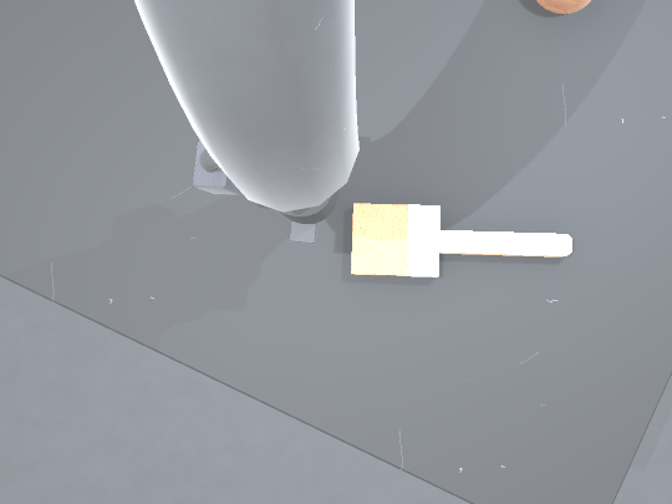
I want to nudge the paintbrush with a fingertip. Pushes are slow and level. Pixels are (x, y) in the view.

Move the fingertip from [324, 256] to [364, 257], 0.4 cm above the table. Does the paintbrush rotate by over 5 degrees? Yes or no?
No
